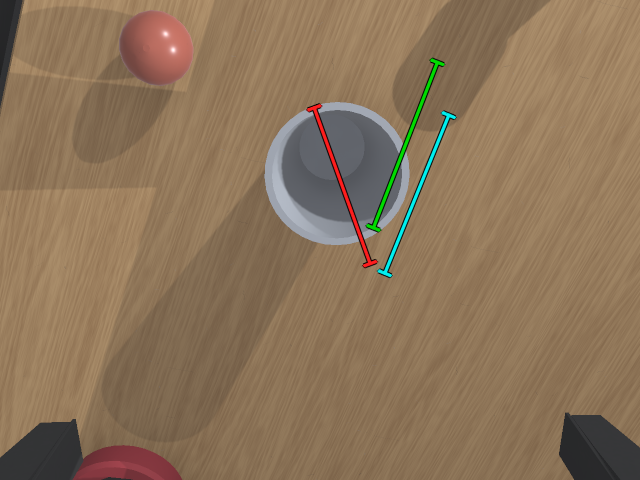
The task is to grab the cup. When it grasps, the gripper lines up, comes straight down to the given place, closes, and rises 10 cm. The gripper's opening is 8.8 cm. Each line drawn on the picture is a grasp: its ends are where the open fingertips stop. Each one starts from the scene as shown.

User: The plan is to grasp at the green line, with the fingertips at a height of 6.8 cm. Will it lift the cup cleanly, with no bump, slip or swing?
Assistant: No.

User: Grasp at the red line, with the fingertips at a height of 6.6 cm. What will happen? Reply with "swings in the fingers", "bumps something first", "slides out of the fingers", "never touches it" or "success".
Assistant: bumps something first
